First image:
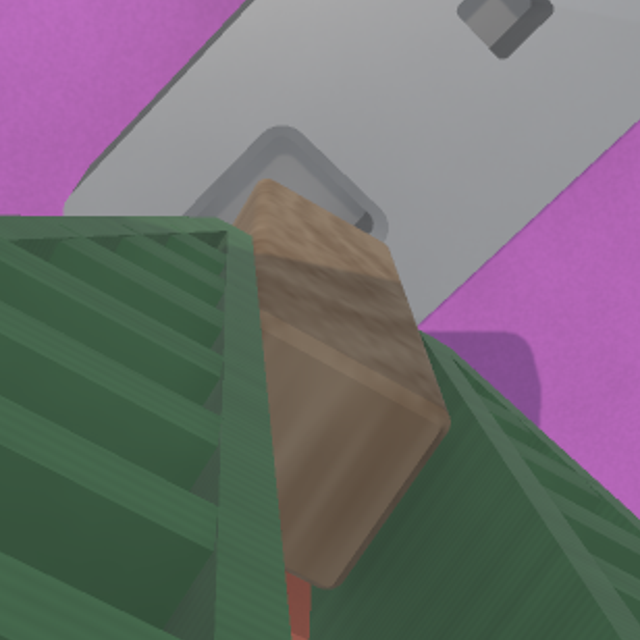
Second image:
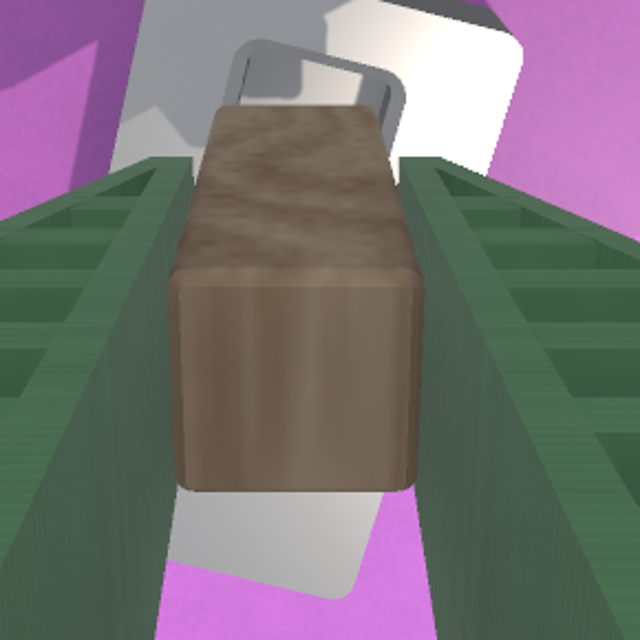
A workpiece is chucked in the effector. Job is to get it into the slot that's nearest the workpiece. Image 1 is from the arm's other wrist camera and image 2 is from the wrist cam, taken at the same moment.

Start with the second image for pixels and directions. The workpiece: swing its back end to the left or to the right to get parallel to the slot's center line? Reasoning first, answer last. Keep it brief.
Tip at [295, 179]
30 mm back along its center line: [295, 311]
If it were straight, that would be at [277, 312]
The difference has a component of 18.1 px to the right
At about 12.96 px/mm, that's 18.1 / 12.96 = 1.4 mm
Its back end leans asin(1.4 / 30) = 3° that way, so its tip points to the left
=> left
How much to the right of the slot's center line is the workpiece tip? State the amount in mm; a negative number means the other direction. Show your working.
Tip at [295, 179], slot at [304, 137]
Gap along the axis ≈ 15.1 mm
Pushed straight in, it lands at [301, 136]
Its miss has a component of 2.7 px to the left
Scale that way ≈ 8.29 px/mm
Offset = 2.7 / 8.29 = 0.3 mm
=> -0.3
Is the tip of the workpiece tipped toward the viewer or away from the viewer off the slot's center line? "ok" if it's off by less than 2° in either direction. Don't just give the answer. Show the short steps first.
Tip at [295, 179]
30 mm back along its center line: [295, 311]
If it were straight, that would be at [277, 312]
The difference has a component of 2.7 px toward the viewer
At about 11.73 px/mm, that's 2.7 / 11.73 = 0.2 mm
Its back end leans asin(0.2 / 30) = 0° that way
=> ok
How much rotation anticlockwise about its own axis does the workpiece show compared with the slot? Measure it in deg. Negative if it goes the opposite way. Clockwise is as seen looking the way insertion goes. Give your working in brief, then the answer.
Across its tip, its midline runs from [224, 179] to [366, 179]
Matched to the slot, that would run from [226, 163] to [364, 195]
So it's rolled about 14° anticlockwise
=> +14
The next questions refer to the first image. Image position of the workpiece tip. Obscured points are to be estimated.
[290, 272]
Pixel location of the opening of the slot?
[282, 230]
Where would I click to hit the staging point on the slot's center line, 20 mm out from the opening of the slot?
[290, 286]
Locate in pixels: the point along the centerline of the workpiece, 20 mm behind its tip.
[291, 342]
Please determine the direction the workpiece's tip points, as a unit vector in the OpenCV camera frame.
[0.00, -0.27, 0.96]
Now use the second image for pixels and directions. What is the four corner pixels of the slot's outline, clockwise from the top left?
[249, 49], [395, 86], [356, 221], [216, 186]
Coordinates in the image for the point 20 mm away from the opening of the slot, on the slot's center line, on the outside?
[296, 196]
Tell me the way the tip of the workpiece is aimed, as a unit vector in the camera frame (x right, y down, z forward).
[0.00, -0.27, 0.96]
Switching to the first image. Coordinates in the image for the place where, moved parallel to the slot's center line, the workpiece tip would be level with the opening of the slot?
[284, 232]
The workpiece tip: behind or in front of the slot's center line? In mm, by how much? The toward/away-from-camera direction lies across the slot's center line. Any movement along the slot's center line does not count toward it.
0.3 mm behind
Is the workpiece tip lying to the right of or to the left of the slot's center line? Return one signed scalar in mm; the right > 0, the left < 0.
+0.2
